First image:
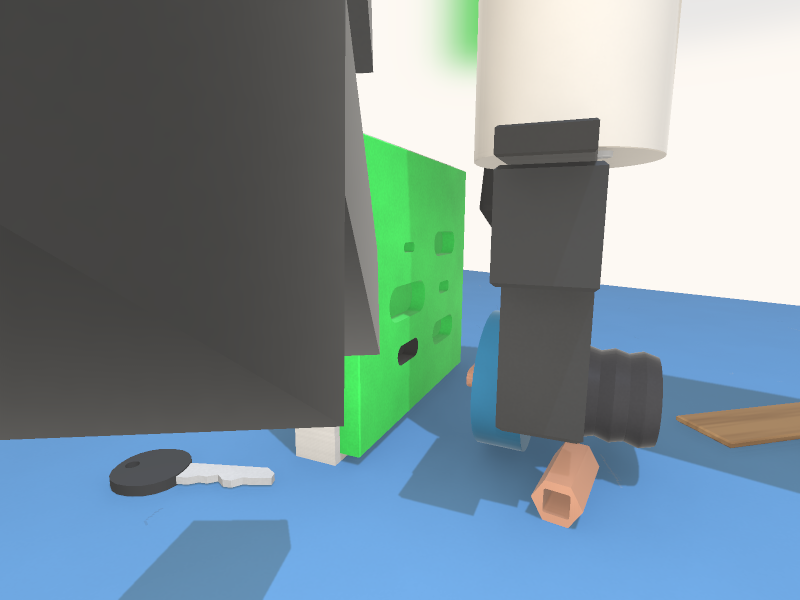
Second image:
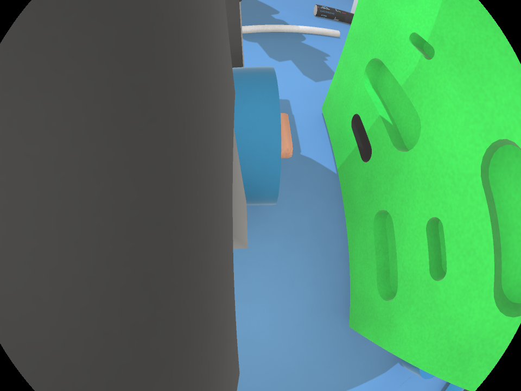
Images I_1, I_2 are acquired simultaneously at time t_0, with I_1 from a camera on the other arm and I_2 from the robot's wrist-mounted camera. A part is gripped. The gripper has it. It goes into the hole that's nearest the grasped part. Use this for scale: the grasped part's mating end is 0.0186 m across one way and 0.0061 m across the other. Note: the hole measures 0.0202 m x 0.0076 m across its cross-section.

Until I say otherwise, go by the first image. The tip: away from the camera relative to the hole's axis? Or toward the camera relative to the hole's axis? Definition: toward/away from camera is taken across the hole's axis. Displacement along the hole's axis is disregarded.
toward
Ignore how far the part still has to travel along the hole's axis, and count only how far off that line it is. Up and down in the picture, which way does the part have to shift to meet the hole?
Up
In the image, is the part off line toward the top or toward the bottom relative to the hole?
Toward the bottom
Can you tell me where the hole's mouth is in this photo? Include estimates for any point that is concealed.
[408, 351]
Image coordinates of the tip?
[473, 372]
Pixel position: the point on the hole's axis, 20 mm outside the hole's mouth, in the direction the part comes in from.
[458, 357]
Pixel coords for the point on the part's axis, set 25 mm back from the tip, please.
[545, 383]
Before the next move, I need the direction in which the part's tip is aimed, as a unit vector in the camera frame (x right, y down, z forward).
[-0.91, -0.09, 0.40]
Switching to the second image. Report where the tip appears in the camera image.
[289, 134]
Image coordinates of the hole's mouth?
[360, 136]
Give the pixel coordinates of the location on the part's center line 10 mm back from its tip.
[260, 134]
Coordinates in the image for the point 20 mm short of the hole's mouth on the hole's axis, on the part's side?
[309, 132]
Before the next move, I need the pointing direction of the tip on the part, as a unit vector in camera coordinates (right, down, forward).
[1.00, -0.02, -0.02]
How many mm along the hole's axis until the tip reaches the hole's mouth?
26.2 mm
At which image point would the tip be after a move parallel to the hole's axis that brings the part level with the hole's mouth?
[354, 138]
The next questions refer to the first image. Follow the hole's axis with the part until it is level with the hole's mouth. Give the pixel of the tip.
[406, 362]
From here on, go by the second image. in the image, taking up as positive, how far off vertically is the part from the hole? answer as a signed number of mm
-0.9 mm
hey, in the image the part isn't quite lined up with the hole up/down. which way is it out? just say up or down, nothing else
down
